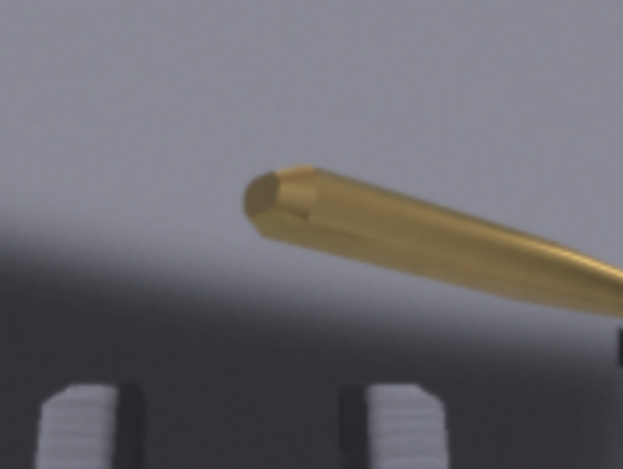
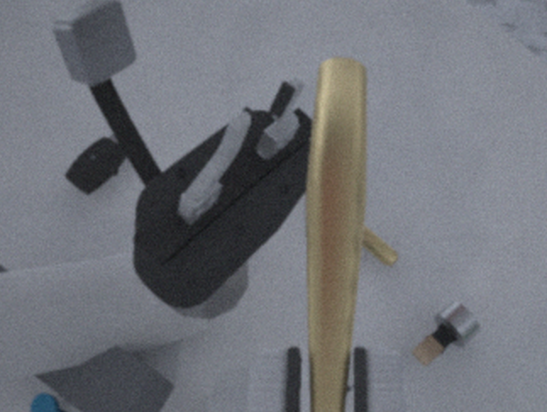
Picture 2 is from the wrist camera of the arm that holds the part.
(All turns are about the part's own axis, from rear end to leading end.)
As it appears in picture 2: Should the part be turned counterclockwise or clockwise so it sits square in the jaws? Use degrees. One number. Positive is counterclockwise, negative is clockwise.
+4
